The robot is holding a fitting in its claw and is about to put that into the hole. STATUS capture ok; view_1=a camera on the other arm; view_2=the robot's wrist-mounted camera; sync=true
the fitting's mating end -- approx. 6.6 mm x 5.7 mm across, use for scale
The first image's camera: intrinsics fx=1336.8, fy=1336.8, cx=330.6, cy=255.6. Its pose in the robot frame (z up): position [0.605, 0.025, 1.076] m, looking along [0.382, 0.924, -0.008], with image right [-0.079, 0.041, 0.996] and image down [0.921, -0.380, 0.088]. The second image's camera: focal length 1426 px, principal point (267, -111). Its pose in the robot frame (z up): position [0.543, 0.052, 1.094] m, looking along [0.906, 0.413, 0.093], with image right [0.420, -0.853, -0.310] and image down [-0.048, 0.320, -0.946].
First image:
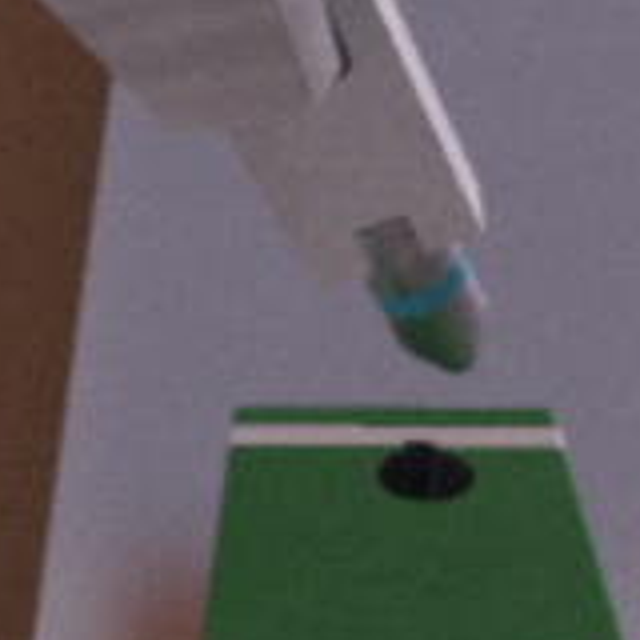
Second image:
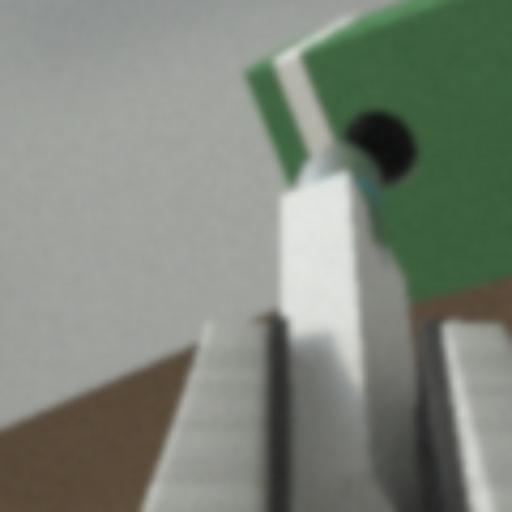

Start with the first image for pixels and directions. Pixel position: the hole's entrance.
(424, 474)
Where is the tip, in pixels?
(461, 360)
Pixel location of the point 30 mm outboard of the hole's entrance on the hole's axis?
(444, 5)
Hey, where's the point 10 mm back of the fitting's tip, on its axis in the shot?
(398, 239)
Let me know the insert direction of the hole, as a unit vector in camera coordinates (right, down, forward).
[-0.01, 0.92, 0.38]
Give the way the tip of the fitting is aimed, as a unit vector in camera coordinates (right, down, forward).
[0.41, 0.73, 0.54]
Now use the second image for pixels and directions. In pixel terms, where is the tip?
(338, 154)
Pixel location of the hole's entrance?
(379, 148)
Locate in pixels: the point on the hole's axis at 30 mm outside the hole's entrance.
(220, 285)
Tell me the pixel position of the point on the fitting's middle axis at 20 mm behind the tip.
(350, 338)
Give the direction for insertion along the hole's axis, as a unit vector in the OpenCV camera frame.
[0.40, -0.11, 0.91]
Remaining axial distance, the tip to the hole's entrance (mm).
8 mm
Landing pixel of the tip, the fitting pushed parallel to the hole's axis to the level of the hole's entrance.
(374, 124)
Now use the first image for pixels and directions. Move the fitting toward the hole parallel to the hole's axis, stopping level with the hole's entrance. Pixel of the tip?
(455, 477)
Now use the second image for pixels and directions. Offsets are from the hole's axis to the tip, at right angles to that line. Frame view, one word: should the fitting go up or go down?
down
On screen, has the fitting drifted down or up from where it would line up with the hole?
Up
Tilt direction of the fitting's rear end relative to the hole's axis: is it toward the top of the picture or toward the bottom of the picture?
down
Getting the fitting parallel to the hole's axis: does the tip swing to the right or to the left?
right
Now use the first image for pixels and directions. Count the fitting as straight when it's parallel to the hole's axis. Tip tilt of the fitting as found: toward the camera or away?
As found, the tip is tilted 17° away from the camera.
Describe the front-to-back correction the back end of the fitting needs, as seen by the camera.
Leaning away from the camera
